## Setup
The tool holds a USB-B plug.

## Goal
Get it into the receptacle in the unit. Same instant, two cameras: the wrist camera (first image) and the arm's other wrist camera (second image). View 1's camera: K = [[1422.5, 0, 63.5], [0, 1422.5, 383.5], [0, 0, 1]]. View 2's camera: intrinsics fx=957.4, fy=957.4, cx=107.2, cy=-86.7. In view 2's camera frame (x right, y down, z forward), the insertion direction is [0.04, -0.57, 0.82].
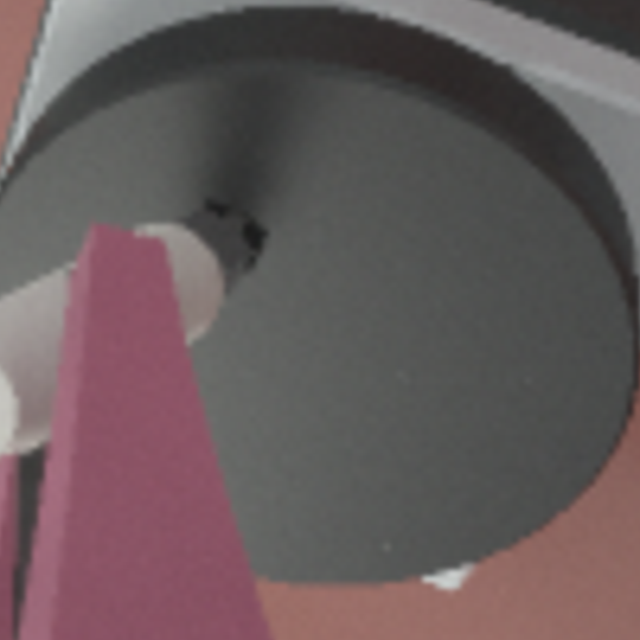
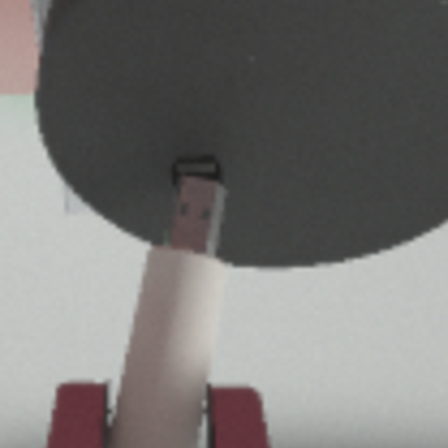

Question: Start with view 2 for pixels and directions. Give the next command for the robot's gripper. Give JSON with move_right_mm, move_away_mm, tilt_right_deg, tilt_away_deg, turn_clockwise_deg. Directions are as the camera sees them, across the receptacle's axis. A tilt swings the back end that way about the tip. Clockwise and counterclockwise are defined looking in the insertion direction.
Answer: {"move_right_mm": -0.7, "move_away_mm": -0.7, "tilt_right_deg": 13, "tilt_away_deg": -20, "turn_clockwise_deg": -3}
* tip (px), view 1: (216, 254)
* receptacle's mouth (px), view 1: (227, 240)
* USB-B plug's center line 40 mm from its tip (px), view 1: (31, 364)
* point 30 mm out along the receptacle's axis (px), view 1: (173, 419)
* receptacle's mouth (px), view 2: (196, 172)
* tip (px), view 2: (201, 185)
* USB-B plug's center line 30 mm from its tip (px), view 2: (164, 381)
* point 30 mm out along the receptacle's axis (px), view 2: (204, 342)
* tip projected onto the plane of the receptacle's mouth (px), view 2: (200, 174)
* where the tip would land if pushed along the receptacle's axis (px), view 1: (219, 242)
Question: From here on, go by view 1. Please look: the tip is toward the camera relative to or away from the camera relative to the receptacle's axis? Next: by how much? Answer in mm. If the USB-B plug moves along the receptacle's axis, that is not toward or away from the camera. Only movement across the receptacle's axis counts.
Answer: away, 0.6 mm
